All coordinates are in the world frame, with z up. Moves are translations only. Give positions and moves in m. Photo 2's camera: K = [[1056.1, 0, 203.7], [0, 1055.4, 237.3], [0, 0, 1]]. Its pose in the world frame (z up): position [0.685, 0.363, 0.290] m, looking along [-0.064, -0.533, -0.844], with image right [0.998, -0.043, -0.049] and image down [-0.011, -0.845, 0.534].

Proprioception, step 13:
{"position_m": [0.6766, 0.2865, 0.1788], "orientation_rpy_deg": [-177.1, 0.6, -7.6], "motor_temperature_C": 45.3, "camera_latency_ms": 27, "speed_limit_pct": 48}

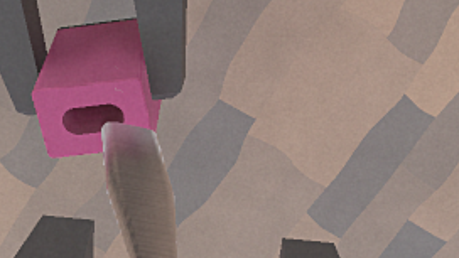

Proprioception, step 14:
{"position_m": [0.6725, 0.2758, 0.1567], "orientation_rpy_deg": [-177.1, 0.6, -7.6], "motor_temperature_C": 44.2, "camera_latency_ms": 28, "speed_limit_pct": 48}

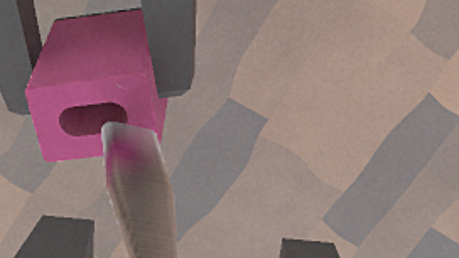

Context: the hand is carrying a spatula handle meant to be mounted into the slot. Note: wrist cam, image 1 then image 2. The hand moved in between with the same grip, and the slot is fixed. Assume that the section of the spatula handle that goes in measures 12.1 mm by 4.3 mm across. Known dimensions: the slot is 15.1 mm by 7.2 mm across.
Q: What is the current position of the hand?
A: [0.6725, 0.2758, 0.1567]
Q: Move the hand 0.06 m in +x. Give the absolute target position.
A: [0.7325, 0.2758, 0.1567]
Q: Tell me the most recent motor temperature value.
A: 44.2 C
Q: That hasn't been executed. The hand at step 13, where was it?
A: [0.6766, 0.2865, 0.1788]
